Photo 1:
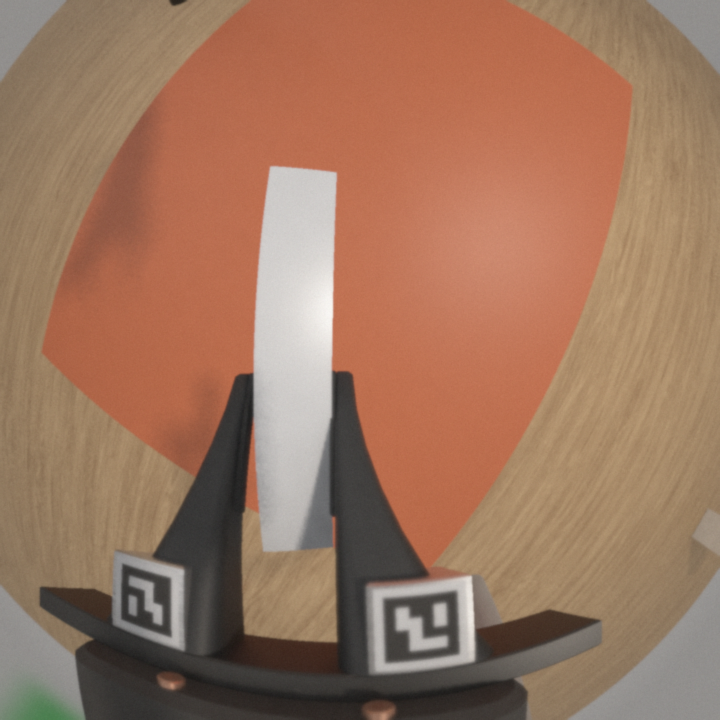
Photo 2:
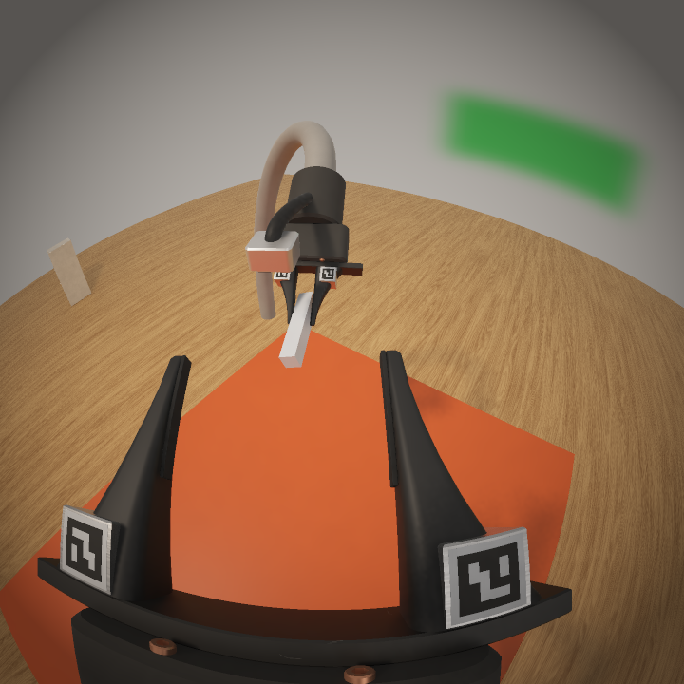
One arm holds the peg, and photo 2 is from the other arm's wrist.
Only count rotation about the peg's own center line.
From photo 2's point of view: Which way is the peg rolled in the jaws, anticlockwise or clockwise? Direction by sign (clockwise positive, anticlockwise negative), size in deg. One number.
-16
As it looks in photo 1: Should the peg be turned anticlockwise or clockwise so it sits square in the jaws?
anticlockwise
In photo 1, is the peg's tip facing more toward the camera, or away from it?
away
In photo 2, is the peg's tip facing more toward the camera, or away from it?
toward
